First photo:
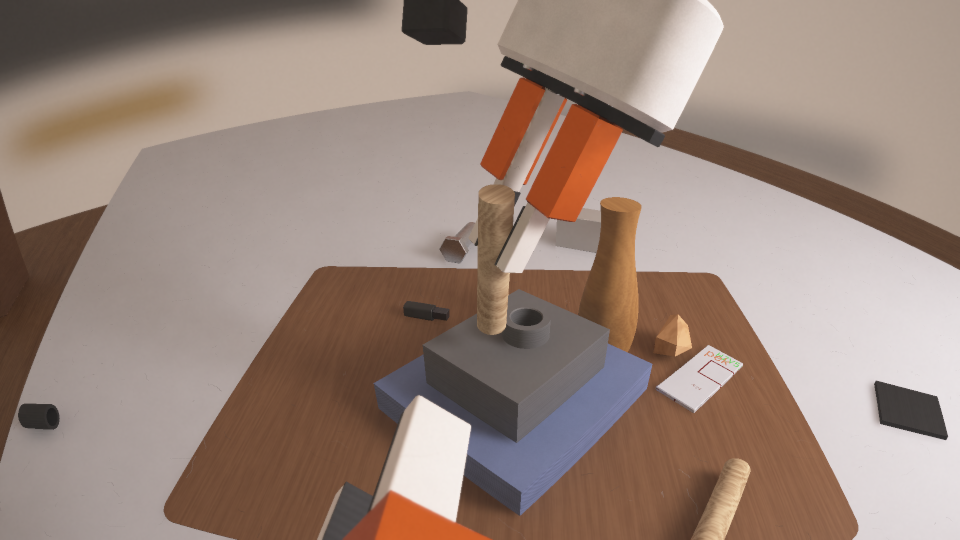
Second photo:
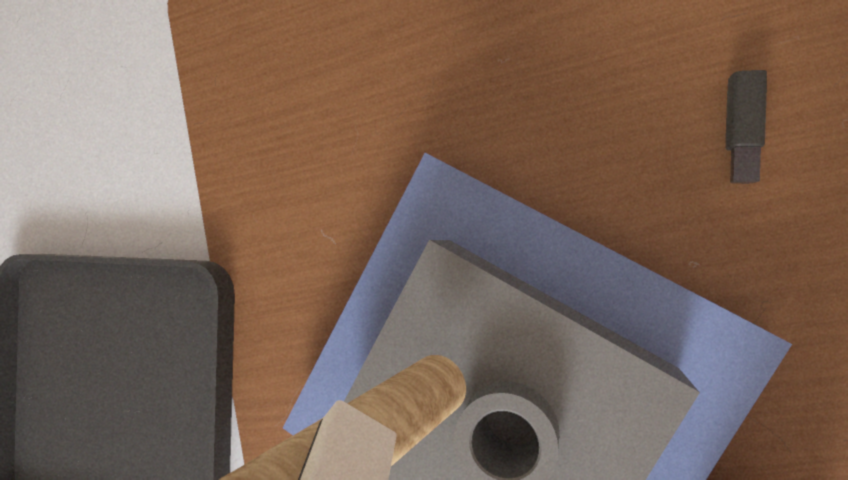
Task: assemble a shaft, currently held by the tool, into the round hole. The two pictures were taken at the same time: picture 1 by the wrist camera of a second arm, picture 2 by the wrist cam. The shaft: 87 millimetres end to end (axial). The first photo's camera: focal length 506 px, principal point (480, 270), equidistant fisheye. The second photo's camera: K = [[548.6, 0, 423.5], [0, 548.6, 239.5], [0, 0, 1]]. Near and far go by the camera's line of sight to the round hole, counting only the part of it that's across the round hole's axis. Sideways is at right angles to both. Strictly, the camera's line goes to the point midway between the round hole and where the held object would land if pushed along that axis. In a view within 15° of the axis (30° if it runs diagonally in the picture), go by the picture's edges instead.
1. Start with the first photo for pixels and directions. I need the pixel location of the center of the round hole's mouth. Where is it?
(526, 316)
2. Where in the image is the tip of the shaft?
(491, 323)
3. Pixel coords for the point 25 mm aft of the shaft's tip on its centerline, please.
(492, 292)
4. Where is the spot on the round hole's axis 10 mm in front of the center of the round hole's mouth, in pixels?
(526, 302)
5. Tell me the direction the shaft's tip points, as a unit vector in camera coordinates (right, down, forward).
[-0.01, 0.75, 0.66]
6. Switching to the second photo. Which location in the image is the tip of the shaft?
(438, 383)
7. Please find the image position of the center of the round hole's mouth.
(504, 445)
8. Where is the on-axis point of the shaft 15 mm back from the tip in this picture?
(412, 402)
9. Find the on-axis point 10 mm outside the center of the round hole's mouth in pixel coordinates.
(500, 459)
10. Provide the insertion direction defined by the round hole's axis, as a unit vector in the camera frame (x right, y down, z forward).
[0.26, 0.00, 0.97]
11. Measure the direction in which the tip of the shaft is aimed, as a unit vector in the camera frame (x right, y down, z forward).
[0.46, -0.09, 0.88]
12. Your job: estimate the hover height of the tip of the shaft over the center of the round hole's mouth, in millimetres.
4.0
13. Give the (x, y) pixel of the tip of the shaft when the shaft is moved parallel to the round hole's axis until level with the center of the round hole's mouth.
(441, 380)
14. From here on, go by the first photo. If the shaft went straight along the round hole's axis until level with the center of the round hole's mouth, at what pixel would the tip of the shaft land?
(491, 329)
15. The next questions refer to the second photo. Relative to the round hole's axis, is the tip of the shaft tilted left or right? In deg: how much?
8.2° right
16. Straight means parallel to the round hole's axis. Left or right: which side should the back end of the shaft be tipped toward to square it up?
Right
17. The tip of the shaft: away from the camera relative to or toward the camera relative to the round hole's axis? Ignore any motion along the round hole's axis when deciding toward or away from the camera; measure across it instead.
toward
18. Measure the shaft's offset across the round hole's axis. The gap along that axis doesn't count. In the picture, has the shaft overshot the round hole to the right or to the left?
It has overshot to the left.
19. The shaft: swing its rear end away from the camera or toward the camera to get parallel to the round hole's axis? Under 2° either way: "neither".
toward
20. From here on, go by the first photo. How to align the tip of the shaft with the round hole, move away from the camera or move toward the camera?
away
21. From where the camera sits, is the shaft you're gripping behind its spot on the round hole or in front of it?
In front
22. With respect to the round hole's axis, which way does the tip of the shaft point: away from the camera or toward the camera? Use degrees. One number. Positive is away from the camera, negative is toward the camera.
13.3
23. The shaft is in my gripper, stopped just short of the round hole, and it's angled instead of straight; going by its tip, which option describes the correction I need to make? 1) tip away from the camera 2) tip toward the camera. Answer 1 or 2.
2
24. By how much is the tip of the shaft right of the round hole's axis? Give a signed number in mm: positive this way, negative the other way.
-20.1
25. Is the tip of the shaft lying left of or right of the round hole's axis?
left
